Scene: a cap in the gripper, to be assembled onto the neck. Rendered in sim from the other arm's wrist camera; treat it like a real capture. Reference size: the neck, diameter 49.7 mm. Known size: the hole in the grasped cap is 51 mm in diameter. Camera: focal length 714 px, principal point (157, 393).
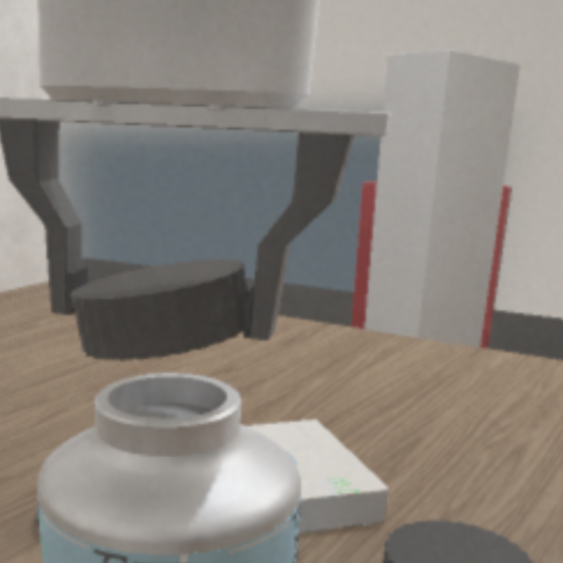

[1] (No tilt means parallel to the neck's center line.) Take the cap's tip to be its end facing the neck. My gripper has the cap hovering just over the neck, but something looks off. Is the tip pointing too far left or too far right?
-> Too far right.
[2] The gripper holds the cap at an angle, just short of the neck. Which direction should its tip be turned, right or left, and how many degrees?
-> Left, 8.6 degrees
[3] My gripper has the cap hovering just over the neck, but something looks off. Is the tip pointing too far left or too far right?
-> Too far right.
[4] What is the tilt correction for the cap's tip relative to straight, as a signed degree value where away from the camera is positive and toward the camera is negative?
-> +2.3°
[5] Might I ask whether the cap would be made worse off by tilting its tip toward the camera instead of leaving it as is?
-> Yes
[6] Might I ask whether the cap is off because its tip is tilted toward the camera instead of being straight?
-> Yes
